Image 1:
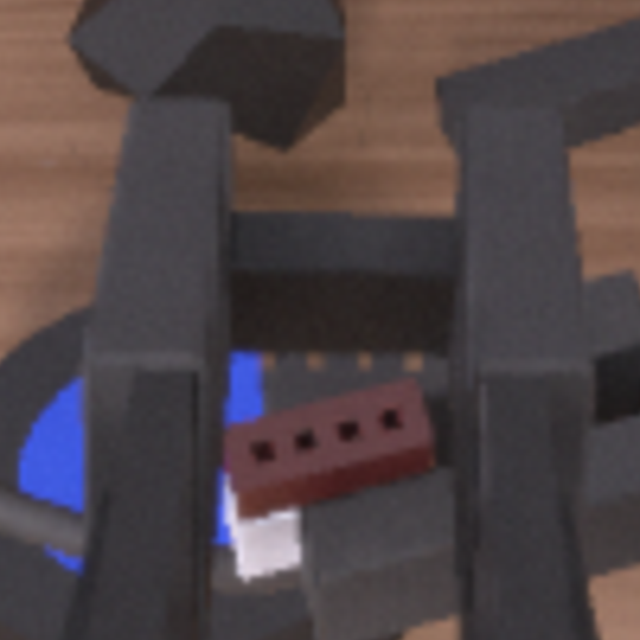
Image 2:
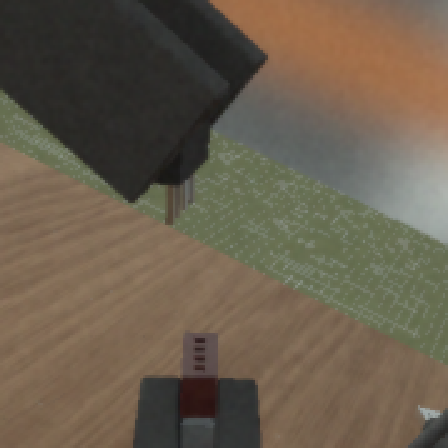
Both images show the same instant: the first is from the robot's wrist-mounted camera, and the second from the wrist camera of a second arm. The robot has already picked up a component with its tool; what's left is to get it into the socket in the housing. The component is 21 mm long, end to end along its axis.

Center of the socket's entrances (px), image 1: (327, 434)
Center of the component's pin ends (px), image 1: (340, 362)
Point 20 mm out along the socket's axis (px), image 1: (329, 340)
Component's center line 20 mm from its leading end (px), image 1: (343, 249)
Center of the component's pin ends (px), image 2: (180, 213)
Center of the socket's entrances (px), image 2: (199, 353)
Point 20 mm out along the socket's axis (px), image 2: (202, 240)
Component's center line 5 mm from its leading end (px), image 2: (181, 182)
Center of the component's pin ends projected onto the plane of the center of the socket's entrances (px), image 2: (178, 352)
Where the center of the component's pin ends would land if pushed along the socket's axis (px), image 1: (337, 475)

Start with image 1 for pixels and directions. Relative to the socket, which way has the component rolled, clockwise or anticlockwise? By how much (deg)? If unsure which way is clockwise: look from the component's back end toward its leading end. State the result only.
Clockwise, 16°

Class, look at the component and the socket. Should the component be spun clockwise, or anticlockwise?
anticlockwise

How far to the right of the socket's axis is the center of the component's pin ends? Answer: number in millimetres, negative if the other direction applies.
1

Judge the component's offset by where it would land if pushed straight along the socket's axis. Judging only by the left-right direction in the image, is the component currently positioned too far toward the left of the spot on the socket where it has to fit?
No

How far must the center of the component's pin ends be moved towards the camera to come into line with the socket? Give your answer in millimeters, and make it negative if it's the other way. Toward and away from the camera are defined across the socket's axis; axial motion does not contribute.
-3

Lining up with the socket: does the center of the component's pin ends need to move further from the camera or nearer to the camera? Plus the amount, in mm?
Further, 3 mm
